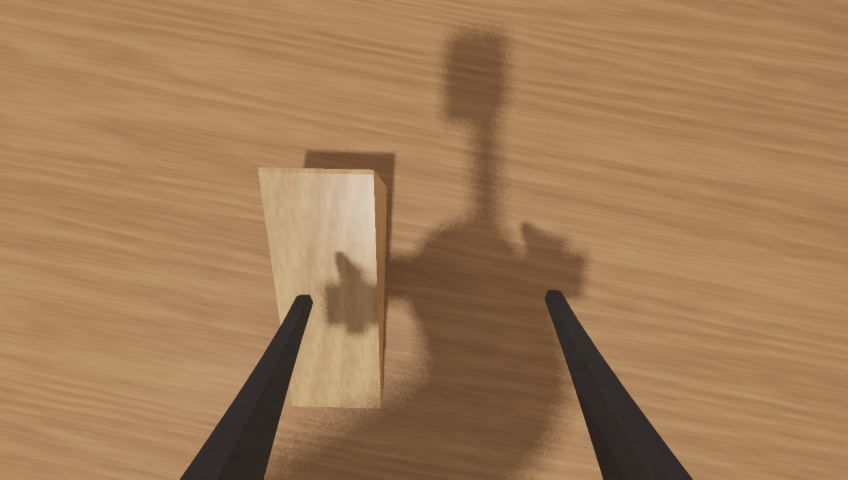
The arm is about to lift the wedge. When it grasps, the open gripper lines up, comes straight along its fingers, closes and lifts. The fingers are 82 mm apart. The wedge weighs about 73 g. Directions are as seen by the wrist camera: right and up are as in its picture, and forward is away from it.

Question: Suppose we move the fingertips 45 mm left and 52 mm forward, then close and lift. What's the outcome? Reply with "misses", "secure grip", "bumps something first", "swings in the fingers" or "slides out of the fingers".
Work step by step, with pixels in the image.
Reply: Open fingertips: [265, 278] and [418, 275]
Their height above the table: 5 mm
Way in: clear.
The fingers overlap it by 22 mm from their tips.
Width at the pads: 47 mm
Once gripped, the pads press on it head-on.
Weight: about 73 g
Center of mass: [333, 266]
The pads can hold that.
Answer: secure grip

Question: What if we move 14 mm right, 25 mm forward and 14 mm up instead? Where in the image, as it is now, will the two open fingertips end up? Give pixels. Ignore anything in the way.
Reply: [364, 255] and [553, 251]

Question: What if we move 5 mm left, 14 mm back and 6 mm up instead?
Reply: [276, 286] and [547, 282]

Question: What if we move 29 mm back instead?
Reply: [266, 321] and [595, 316]
